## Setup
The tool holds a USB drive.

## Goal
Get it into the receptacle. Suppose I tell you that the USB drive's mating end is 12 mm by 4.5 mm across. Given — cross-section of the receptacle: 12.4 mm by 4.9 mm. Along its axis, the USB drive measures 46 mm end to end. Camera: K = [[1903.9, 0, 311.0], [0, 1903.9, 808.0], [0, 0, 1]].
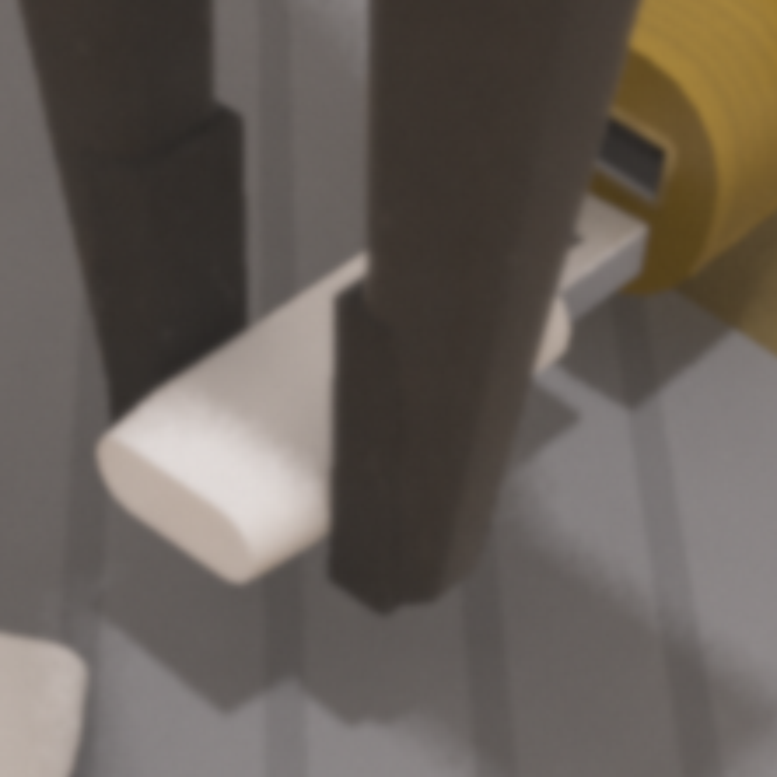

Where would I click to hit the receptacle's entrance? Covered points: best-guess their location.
(600, 137)

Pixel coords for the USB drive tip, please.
(584, 216)

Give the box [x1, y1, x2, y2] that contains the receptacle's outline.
[535, 73, 669, 201]

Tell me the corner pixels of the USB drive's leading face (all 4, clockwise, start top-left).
(529, 160), (649, 224), (641, 272), (523, 208)

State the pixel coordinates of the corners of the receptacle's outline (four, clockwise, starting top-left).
(546, 73), (669, 150), (654, 201), (535, 126)

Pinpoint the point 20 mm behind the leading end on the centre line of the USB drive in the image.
(419, 334)

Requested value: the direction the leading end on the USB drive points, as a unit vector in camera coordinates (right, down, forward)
[0.68, -0.58, 0.44]

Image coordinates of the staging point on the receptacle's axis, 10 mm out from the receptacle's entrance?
(520, 193)

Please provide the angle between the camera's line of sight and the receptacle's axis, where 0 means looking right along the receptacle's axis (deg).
45.6

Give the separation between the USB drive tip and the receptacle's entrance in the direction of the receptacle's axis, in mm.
4.1

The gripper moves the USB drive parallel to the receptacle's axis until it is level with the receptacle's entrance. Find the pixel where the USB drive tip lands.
(616, 194)

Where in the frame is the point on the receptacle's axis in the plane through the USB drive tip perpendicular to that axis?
(568, 159)

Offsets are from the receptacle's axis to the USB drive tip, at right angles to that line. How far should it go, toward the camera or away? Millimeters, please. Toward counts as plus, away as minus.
+1.8 mm

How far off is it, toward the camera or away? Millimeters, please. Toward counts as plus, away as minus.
-1.8 mm

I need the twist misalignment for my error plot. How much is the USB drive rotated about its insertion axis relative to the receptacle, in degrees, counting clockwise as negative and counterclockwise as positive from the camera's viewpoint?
5.3°

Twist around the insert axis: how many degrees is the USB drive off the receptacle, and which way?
5.3°, counterclockwise

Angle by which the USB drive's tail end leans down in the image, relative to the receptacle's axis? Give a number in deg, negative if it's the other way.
0.0
